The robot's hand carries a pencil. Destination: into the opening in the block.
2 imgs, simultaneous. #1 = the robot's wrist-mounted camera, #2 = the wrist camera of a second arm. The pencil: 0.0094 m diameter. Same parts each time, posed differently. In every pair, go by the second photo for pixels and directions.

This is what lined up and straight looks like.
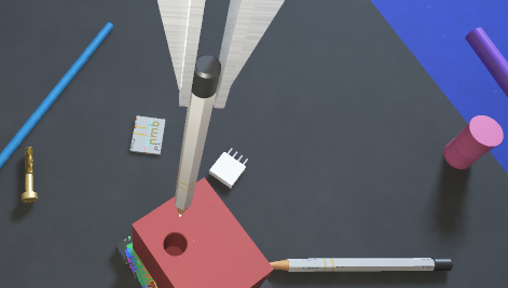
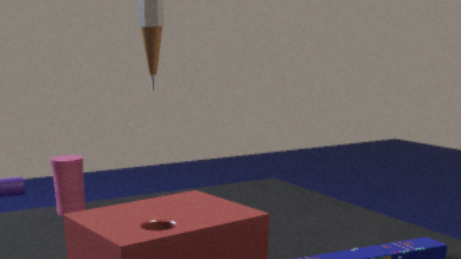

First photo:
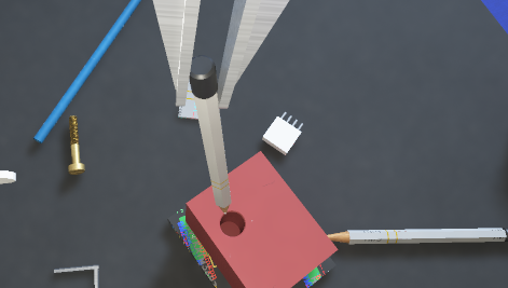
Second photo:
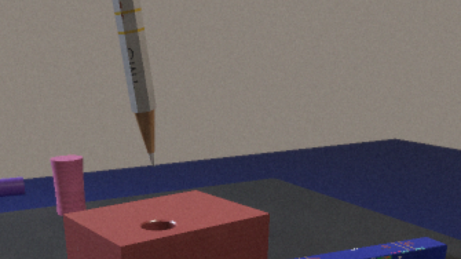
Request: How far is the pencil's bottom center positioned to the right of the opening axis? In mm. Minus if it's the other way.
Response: -1.2
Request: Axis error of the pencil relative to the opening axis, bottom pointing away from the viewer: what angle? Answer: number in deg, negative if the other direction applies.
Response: 6.4
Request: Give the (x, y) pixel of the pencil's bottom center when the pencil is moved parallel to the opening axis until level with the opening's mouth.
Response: (155, 229)
